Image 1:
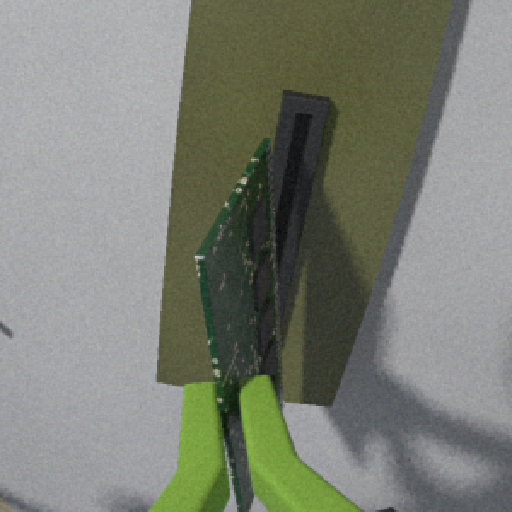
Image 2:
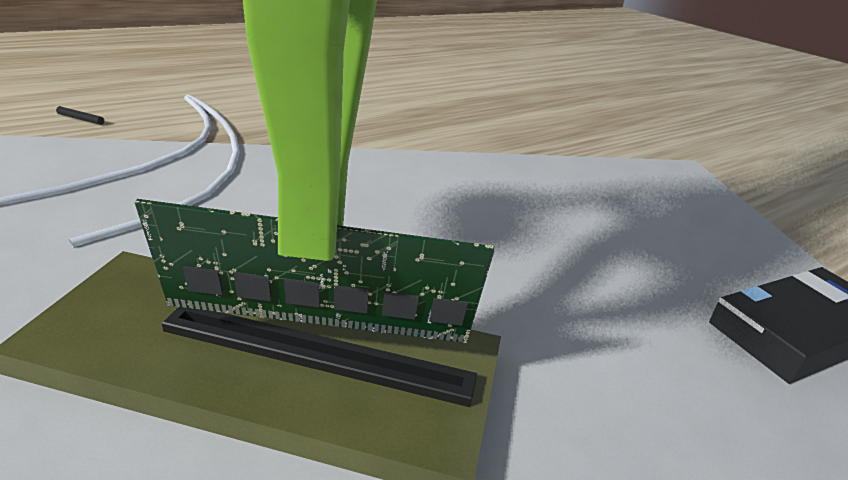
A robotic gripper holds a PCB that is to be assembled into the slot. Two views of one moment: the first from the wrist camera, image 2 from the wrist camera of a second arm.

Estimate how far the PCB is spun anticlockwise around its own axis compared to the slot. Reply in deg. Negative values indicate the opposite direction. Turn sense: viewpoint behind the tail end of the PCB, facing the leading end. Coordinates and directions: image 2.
+11
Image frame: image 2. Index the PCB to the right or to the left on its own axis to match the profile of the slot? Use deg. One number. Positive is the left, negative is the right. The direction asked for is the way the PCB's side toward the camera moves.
+11
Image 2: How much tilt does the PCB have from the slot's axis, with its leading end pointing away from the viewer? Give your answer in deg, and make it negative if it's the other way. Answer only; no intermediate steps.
+13
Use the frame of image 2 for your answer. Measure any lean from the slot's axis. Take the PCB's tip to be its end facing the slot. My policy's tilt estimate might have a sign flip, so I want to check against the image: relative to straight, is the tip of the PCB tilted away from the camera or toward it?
The tip is tilted away from the camera.
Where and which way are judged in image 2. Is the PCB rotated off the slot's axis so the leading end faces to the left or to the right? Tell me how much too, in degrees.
0°
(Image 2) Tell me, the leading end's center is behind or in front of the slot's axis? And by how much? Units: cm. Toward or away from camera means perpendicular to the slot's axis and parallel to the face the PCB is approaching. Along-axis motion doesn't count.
behind, 0.11 cm
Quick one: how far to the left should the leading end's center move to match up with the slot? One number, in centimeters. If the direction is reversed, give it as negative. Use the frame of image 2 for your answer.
+0.10
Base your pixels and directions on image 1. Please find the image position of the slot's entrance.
(272, 275)
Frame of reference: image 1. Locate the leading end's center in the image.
(275, 298)
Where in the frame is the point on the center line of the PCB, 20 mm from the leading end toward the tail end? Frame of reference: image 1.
(254, 354)
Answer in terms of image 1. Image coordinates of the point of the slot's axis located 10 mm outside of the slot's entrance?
(270, 299)
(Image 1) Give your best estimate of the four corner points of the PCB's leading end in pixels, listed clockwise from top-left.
(264, 146), (271, 147), (283, 402), (278, 401)
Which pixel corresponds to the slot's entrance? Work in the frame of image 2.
(316, 346)
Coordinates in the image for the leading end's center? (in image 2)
(319, 322)
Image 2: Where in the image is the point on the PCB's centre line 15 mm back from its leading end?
(318, 291)
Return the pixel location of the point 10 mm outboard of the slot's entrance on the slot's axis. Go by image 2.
(315, 322)
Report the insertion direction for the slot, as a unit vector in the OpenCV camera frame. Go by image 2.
[-0.08, 0.84, 0.53]
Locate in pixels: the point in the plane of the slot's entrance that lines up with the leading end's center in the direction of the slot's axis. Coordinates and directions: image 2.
(319, 344)
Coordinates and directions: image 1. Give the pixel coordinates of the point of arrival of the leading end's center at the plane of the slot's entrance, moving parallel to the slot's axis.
(277, 277)
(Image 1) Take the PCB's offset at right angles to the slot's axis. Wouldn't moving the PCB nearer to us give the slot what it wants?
Yes
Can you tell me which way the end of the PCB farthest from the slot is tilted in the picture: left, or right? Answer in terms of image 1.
Left
